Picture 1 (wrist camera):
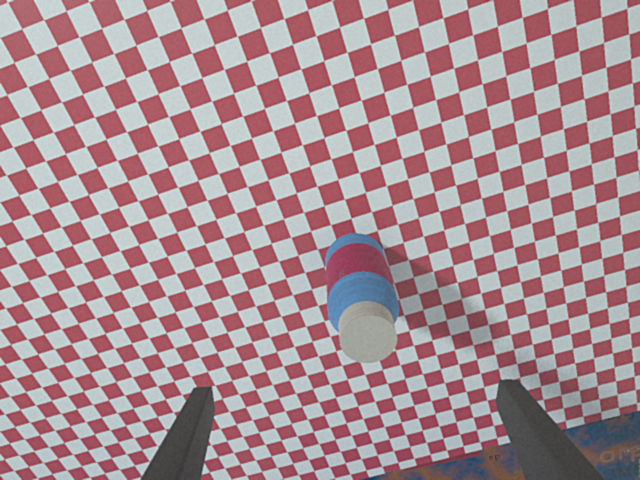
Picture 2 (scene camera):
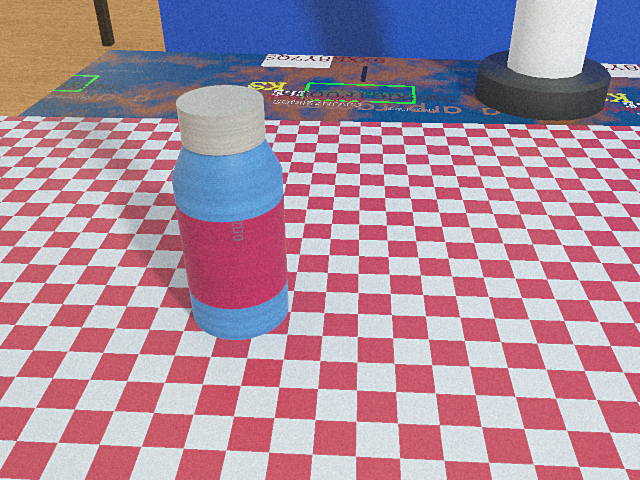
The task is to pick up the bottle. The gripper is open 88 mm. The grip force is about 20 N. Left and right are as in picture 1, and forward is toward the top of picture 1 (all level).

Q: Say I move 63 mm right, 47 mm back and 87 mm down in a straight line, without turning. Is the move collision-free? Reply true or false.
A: false
